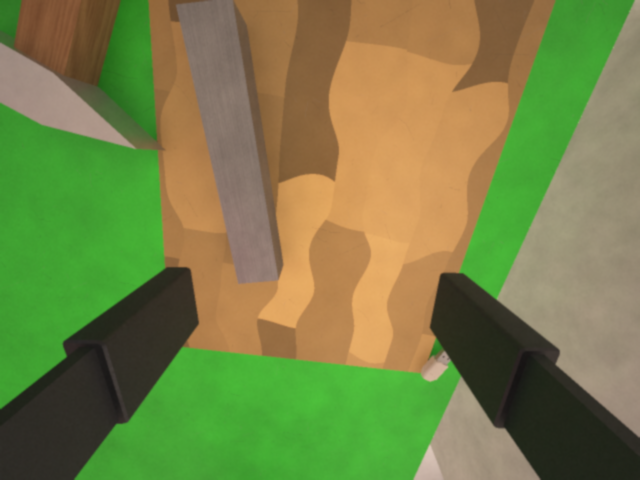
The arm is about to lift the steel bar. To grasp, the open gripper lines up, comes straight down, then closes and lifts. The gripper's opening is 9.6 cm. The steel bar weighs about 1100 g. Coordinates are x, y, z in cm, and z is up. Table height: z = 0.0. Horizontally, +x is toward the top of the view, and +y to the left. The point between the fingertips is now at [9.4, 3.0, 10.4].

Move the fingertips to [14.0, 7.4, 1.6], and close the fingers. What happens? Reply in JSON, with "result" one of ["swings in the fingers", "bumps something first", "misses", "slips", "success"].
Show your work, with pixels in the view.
Open fingertips: [182, 168] and [323, 172]
Their height above the table: 1.6 cm
Way in: clear.
The fingers overlap it by 1.2 cm from their tips.
Width at the pads: 3.1 cm
Once gripped, the pads press on it about 5° from head-on.
Weight: about 1100 g
Center of mass: [242, 164], 0.4 cm horizontally from the middle of where it's gripped
The pads can hold that.
Answer: {"result": "success"}
